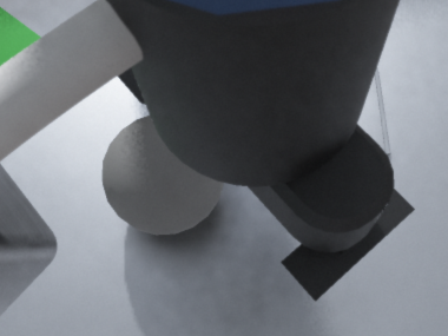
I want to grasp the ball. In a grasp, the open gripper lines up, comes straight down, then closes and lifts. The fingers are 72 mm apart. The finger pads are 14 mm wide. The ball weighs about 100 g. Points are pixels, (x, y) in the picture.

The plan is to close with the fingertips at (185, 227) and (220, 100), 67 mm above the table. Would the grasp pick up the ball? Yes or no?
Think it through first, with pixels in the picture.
Way in: clear.
Between the pads: nothing. They close 5 mm short of it.
Answer: No
